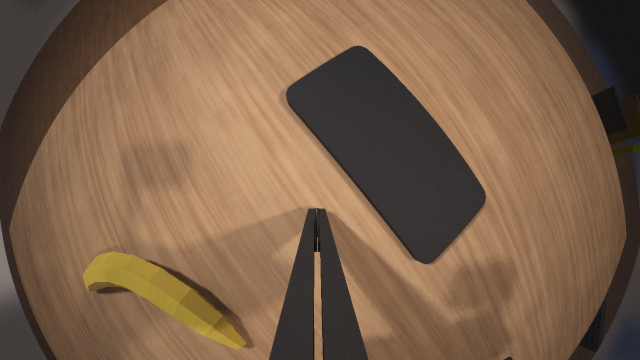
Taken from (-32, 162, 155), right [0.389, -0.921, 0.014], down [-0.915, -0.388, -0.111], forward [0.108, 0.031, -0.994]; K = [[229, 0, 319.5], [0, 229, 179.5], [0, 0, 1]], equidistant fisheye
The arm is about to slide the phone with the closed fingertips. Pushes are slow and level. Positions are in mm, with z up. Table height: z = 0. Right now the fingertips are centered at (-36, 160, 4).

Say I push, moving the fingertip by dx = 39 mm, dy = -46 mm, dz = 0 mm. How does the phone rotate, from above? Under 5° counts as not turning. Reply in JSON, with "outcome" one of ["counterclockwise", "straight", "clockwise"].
{"outcome": "counterclockwise"}

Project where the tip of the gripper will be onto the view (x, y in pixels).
(399, 184)

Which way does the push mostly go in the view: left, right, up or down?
right
